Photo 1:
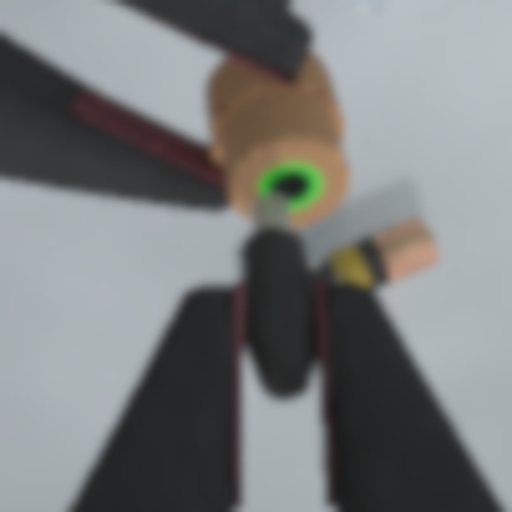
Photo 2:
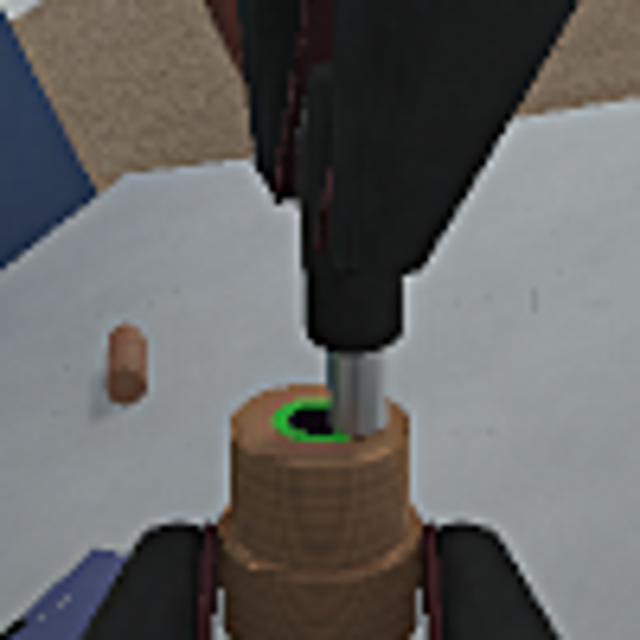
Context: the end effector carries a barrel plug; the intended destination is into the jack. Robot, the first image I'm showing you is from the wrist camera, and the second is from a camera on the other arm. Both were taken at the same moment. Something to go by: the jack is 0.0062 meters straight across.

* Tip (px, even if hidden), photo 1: (268, 204)
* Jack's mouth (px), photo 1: (290, 186)
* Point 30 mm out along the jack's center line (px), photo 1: (327, 339)
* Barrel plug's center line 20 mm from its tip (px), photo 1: (277, 294)
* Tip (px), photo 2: (358, 425)
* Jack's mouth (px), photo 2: (319, 420)
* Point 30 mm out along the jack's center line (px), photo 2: (319, 128)
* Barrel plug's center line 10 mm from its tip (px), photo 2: (355, 338)
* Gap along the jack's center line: 0 mm
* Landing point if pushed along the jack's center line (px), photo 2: (358, 429)
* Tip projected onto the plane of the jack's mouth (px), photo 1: (268, 202)
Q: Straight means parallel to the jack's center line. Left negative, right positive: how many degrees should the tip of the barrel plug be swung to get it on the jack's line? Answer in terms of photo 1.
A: -4°
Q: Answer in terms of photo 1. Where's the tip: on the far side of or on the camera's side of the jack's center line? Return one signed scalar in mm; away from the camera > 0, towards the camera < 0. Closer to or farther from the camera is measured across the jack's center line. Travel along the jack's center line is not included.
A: 2
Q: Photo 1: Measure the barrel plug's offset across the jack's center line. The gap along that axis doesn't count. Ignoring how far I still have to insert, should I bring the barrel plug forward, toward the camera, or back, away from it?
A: I should bring it forward.
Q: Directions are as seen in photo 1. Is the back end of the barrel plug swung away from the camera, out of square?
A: No
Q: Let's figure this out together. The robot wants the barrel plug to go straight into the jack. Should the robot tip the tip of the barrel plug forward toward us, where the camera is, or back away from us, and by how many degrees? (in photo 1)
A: Forward toward us, 5 degrees.
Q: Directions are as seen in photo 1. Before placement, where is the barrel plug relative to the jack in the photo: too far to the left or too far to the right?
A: It's too far to the left.
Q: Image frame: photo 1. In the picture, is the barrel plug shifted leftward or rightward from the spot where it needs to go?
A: It's shifted leftward.
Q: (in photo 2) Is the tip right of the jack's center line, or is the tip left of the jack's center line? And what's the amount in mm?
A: 4 mm right
